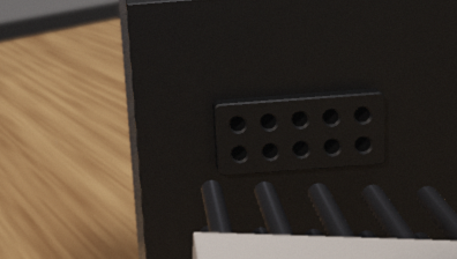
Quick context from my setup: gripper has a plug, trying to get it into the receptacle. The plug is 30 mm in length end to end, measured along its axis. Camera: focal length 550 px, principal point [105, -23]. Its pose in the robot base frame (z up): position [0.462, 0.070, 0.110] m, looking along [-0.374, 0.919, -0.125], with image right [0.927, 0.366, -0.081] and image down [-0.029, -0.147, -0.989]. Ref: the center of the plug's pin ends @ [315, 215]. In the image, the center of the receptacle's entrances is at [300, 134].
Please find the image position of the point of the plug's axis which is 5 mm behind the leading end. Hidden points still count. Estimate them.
[326, 238]
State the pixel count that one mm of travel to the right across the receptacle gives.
3.9
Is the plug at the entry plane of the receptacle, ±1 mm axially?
no
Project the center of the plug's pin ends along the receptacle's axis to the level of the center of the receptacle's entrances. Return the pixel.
[233, 91]
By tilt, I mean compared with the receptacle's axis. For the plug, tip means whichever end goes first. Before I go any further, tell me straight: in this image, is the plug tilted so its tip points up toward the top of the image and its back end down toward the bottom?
Yes
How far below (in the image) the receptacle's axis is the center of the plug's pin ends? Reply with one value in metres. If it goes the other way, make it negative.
-0.0116
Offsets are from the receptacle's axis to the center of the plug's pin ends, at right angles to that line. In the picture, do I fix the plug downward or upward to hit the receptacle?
Fix it downward in the picture.
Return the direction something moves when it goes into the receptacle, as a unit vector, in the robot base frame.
[-0.36, 0.93, 0.00]
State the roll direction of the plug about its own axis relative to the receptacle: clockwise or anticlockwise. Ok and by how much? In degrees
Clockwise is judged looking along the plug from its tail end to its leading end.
5° clockwise
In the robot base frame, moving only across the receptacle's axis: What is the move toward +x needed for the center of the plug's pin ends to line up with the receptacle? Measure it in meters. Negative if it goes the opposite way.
0.0156
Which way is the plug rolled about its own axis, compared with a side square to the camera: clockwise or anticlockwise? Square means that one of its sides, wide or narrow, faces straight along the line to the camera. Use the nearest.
clockwise
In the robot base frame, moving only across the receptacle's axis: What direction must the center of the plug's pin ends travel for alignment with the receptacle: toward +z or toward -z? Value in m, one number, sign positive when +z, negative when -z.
-0.0130
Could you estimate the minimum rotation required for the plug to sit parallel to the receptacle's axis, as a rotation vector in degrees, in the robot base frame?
[-6, -2, 3]
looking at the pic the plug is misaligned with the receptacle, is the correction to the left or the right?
to the right
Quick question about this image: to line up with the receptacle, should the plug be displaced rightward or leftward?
It should be displaced rightward.
